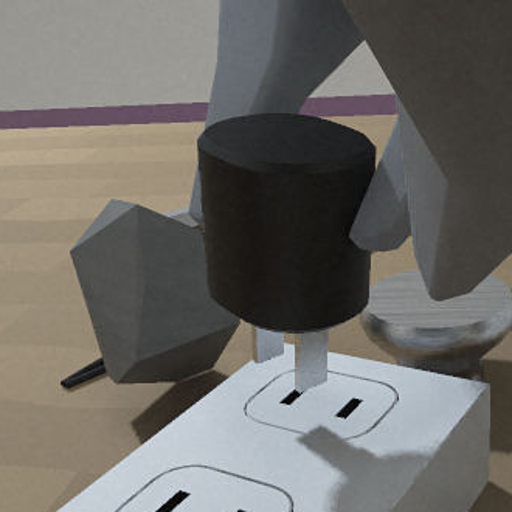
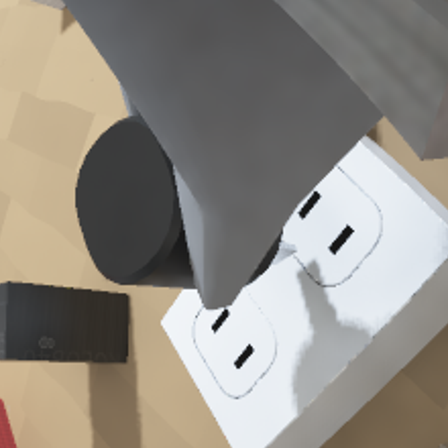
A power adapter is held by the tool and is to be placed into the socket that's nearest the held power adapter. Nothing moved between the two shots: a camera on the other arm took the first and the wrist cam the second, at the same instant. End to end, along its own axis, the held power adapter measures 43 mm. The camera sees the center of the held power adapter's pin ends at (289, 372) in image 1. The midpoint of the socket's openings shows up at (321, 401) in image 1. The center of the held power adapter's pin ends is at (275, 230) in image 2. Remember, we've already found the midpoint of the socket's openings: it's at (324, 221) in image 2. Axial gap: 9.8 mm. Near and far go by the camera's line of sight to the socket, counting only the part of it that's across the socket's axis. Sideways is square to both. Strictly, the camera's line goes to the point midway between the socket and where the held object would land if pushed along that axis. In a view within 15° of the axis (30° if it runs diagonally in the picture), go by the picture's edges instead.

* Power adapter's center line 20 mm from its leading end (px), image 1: (288, 273)
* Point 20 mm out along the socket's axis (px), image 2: (265, 199)
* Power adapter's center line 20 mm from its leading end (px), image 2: (214, 216)
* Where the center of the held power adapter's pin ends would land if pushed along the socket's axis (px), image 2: (303, 239)
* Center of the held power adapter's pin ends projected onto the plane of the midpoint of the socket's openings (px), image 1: (295, 416)
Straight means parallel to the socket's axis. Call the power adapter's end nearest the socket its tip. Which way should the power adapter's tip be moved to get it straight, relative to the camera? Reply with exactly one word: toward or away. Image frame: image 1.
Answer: toward
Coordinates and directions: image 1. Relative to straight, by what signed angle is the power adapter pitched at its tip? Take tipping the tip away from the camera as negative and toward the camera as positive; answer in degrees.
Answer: -3°
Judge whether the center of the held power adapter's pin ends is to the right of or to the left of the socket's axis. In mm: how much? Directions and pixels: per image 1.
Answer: 5 mm left
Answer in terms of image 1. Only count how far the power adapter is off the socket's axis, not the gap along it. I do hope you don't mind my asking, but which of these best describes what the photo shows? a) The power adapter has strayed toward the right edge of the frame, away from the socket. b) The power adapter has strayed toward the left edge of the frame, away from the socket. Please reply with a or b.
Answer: b
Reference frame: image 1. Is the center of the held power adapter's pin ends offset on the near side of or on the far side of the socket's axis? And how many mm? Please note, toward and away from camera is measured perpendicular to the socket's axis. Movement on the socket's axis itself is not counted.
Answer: 5 mm to the near side
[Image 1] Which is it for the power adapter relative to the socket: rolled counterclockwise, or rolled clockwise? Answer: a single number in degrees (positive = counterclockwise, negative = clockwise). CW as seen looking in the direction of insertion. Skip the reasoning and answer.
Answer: -19
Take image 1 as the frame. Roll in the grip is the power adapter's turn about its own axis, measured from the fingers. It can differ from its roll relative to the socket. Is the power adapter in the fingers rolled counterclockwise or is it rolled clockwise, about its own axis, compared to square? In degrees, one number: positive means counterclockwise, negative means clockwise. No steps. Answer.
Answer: -10
